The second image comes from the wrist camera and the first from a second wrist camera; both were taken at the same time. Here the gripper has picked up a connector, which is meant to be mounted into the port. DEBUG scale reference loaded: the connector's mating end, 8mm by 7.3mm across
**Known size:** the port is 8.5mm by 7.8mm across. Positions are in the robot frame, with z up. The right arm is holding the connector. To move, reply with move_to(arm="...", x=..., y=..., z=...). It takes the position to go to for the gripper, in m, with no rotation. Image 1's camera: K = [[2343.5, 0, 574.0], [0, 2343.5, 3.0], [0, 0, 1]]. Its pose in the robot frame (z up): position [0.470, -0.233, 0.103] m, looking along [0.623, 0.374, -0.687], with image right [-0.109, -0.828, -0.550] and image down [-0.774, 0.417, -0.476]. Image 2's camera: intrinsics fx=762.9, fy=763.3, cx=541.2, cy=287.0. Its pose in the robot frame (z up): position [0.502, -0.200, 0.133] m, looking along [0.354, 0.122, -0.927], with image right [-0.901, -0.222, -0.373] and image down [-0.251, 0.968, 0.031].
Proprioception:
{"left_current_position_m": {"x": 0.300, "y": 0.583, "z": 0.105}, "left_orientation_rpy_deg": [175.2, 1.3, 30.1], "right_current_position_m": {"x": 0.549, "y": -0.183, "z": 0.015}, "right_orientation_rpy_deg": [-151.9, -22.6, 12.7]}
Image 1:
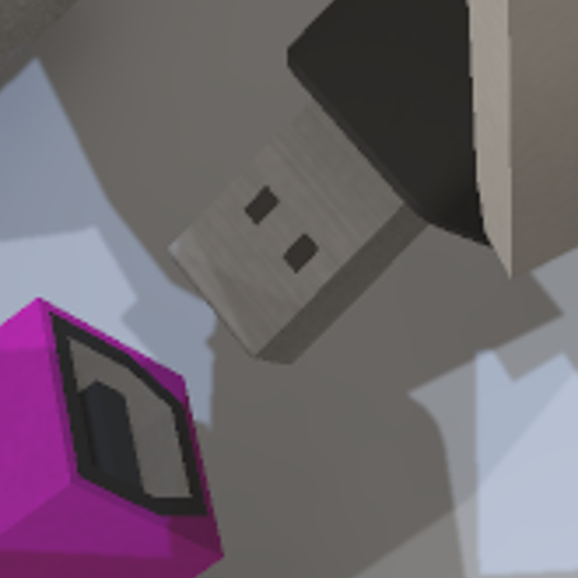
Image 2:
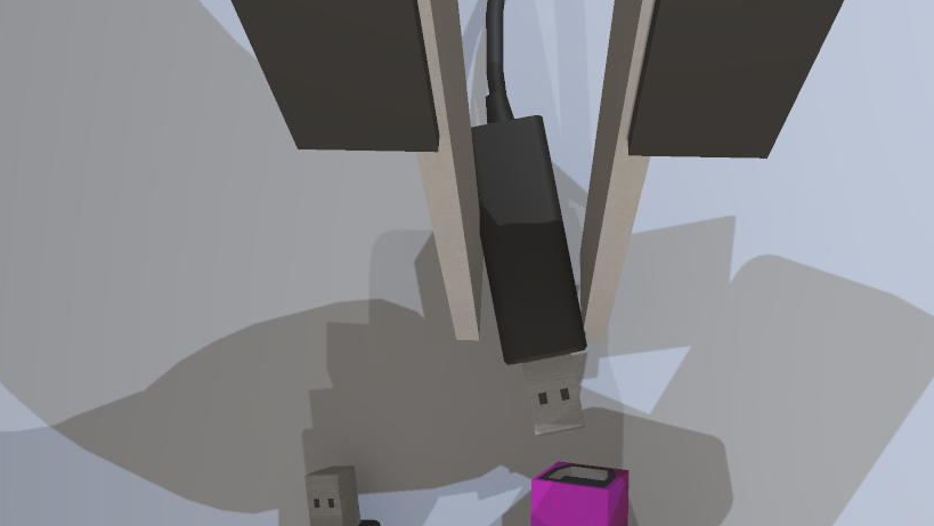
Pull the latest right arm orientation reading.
[-151.9, -22.6, 12.7]
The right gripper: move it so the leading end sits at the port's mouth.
move_to(arm="right", x=0.543, y=-0.178, z=0.018)
